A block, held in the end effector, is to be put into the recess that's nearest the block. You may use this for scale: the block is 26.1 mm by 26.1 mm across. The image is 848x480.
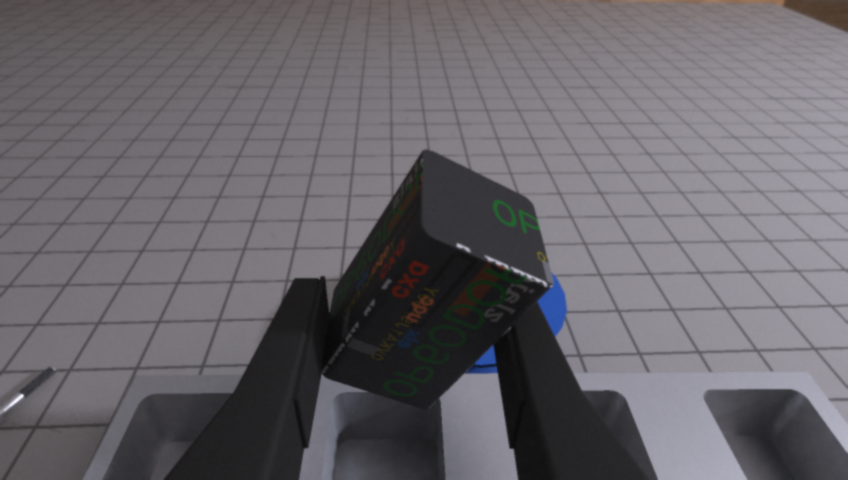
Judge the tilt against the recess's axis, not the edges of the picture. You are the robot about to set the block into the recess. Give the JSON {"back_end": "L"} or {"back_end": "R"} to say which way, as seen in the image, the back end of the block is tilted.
{"back_end": "R"}
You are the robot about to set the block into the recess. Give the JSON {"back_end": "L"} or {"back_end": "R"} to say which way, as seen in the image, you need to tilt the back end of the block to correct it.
{"back_end": "L"}
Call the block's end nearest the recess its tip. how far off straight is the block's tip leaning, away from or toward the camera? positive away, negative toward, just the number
+6.3°
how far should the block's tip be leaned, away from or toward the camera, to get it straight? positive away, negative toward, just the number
-6.3°
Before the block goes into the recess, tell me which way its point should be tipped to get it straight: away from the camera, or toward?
Toward
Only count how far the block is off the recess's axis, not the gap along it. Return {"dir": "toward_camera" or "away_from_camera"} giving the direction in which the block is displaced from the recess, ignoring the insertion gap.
{"dir": "away_from_camera"}
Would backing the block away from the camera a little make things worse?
Yes
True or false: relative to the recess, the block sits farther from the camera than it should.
True
